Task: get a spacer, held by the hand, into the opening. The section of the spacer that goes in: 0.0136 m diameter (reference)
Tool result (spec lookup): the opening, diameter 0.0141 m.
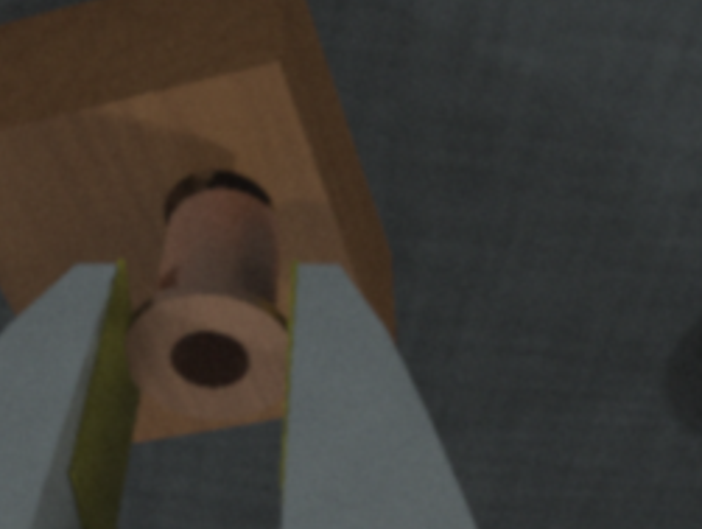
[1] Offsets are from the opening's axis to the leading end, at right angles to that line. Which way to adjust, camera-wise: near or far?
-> Far.
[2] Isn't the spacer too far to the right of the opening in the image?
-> Yes
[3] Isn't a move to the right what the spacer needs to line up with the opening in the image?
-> No
